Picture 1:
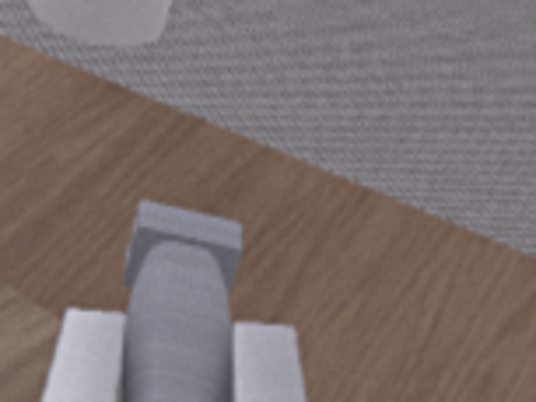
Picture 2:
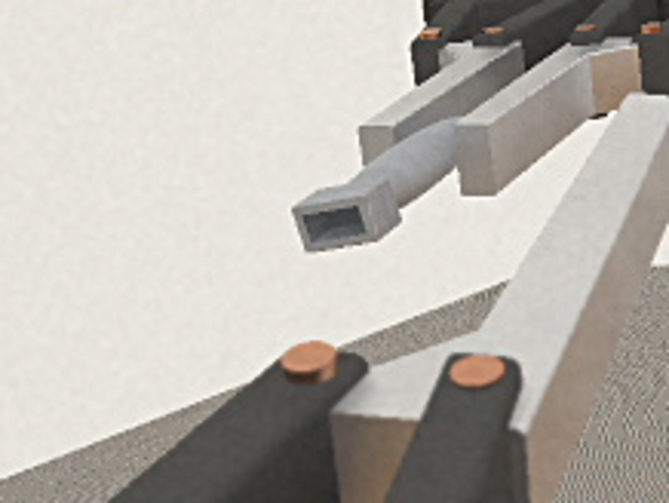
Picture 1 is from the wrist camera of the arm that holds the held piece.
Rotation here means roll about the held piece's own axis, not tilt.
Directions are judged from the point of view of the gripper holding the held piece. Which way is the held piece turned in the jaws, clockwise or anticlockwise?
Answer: Clockwise

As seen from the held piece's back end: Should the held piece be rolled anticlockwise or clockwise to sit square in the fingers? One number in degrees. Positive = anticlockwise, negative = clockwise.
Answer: +9

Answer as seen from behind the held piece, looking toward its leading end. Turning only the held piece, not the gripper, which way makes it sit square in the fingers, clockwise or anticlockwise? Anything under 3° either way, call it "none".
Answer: Anticlockwise

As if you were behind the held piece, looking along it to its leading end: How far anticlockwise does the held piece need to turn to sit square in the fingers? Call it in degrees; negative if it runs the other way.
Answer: +9

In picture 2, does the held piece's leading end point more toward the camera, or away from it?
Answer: Toward
